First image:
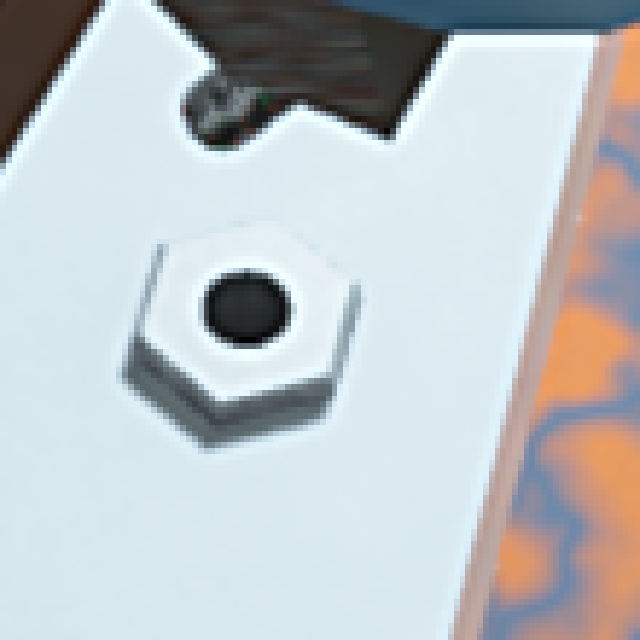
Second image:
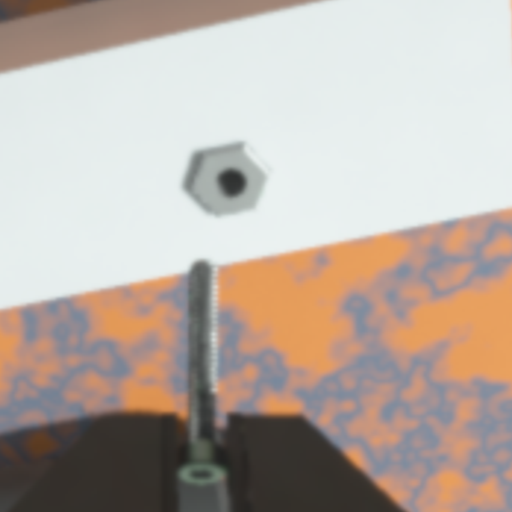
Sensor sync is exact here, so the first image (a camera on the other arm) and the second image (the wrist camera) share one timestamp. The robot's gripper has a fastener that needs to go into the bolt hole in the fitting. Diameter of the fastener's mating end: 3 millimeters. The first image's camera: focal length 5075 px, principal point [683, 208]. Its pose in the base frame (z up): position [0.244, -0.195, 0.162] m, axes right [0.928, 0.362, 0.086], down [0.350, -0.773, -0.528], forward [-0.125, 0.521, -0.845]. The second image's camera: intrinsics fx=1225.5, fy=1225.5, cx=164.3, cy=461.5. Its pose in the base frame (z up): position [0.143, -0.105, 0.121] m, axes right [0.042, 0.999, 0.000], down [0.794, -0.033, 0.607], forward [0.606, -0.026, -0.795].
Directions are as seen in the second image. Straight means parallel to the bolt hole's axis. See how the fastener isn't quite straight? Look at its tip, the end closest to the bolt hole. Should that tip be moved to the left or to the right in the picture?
Left
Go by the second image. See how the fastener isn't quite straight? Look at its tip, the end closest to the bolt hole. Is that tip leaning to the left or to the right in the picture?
Right
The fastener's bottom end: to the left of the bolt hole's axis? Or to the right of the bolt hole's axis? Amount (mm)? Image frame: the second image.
Left, 3.7 mm
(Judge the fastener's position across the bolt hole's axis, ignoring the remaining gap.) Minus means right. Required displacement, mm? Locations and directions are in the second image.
-3.7 mm
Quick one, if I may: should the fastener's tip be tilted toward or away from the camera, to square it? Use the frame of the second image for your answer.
Away
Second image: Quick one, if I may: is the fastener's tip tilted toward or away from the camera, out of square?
Toward
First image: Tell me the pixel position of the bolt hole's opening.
[246, 309]
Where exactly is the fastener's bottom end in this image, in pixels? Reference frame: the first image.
[216, 115]
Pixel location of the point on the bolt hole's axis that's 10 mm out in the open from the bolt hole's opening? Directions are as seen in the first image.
[249, 174]
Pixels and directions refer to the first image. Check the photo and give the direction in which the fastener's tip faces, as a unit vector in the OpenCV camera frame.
[-0.47, 0.29, 0.83]
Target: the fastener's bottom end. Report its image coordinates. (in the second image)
[203, 266]
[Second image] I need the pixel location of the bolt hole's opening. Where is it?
[231, 183]
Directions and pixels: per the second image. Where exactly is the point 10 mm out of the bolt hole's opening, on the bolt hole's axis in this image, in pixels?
[235, 222]
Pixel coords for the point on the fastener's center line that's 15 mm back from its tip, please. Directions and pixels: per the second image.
[201, 393]
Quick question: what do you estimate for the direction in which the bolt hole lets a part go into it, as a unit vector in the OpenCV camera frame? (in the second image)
[0.00, -0.61, 0.79]
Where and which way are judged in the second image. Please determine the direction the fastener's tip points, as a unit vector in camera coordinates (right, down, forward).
[0.02, -0.90, 0.44]
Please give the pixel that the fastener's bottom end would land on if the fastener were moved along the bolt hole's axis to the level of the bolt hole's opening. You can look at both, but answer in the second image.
[199, 186]
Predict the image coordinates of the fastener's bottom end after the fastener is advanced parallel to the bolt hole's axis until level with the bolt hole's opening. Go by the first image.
[212, 385]
